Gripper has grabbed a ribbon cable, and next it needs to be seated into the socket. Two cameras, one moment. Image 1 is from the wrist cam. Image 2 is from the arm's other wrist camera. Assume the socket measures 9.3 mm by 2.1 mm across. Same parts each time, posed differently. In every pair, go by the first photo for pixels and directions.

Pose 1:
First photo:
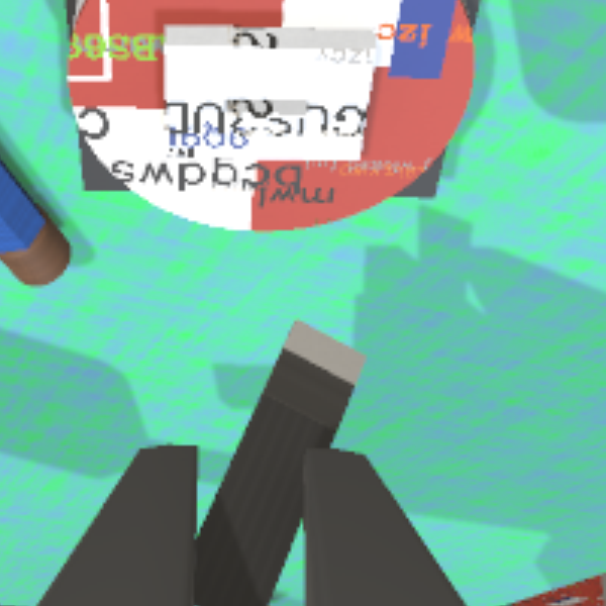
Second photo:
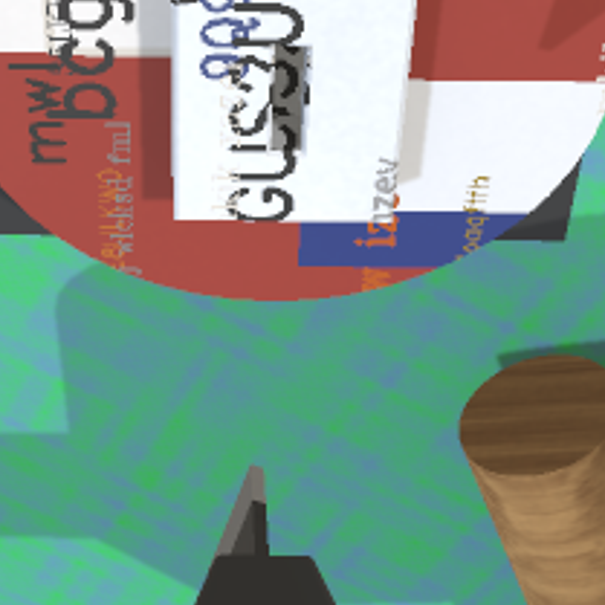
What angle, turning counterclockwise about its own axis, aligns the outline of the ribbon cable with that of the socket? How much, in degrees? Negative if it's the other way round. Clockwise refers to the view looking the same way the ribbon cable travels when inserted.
18
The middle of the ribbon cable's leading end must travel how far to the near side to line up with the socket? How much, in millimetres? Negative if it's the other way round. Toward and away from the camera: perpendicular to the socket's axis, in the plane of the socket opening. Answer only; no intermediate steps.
3.9
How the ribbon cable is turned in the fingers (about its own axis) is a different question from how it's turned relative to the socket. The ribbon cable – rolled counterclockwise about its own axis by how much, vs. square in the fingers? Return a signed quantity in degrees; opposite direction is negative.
-18
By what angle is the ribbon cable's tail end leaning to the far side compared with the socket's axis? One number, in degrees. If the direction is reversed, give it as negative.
-3
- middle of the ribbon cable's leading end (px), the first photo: (330, 339)
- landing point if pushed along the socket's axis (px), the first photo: (318, 132)

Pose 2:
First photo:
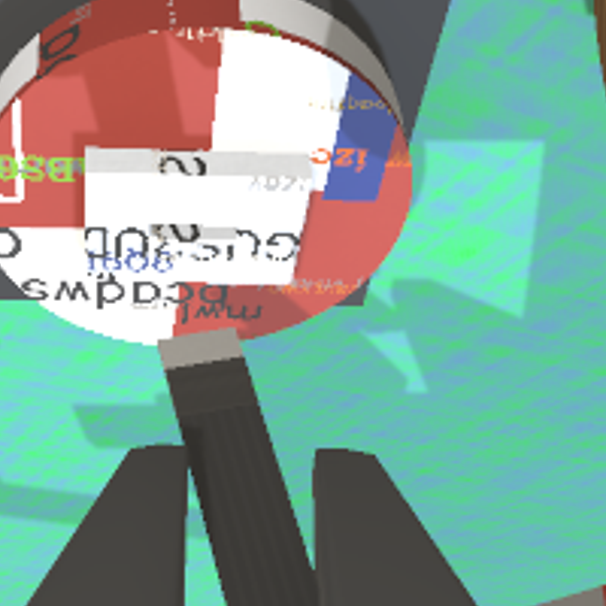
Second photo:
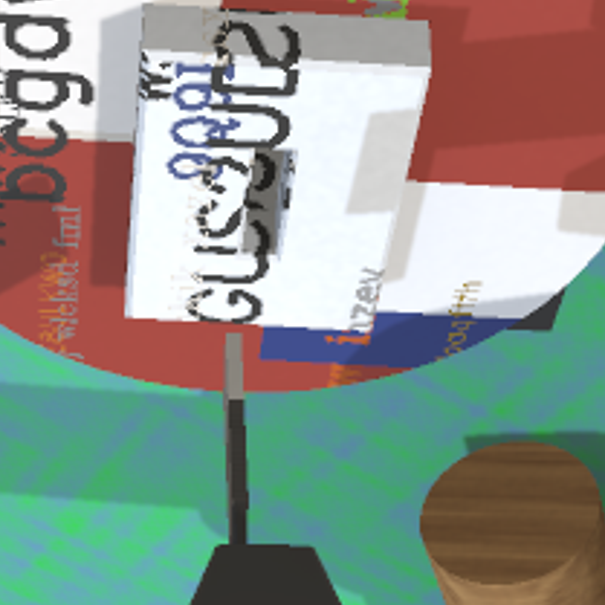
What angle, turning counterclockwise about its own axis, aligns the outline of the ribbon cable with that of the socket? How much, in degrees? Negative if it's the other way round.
-4
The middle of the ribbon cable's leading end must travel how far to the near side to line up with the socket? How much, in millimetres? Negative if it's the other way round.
1.9
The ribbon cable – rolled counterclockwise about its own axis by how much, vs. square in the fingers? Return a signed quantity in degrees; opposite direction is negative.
0
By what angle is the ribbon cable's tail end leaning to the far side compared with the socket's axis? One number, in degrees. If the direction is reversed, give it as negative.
-2
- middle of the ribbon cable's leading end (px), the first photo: (196, 335)
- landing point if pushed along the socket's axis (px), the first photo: (191, 246)
